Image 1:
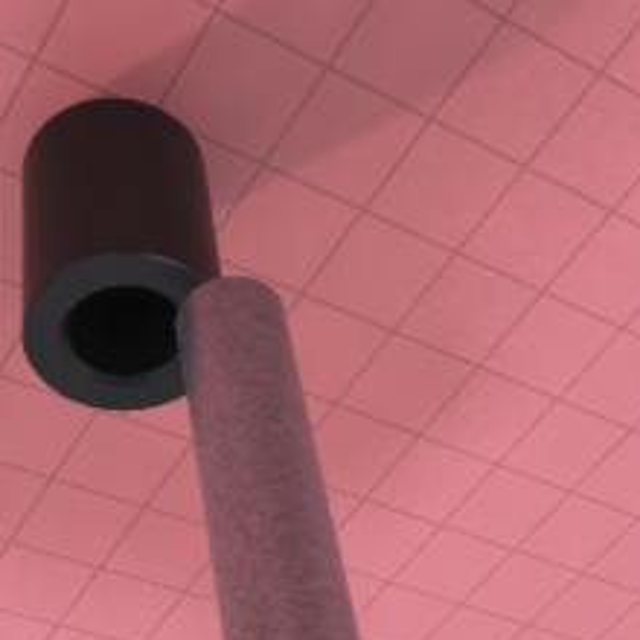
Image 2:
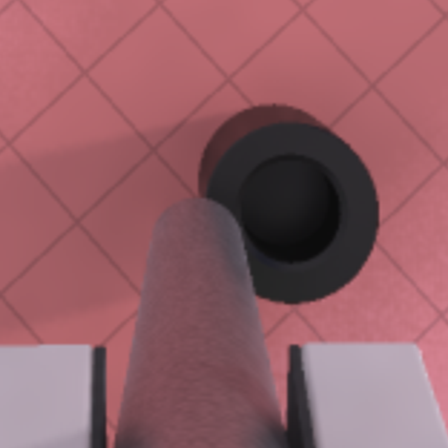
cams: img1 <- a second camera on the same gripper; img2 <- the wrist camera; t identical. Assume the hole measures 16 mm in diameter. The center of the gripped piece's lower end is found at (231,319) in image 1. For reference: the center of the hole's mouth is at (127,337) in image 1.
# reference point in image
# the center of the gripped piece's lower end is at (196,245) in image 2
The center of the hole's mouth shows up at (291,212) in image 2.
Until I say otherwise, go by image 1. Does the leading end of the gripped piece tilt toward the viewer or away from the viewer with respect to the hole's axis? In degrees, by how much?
0 degrees

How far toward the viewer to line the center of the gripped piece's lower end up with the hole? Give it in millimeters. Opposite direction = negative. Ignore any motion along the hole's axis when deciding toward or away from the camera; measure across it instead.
-7

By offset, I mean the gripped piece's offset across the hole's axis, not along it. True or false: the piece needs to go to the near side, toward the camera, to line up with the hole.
False

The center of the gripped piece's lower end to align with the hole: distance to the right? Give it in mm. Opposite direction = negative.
-14
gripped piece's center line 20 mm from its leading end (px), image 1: (250,425)
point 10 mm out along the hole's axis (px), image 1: (130,386)
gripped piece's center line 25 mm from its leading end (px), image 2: (197,274)
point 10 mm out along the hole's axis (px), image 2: (297,222)
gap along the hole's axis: 7 mm
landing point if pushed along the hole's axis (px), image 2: (195,237)
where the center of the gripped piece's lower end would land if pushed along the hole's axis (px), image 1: (225,284)
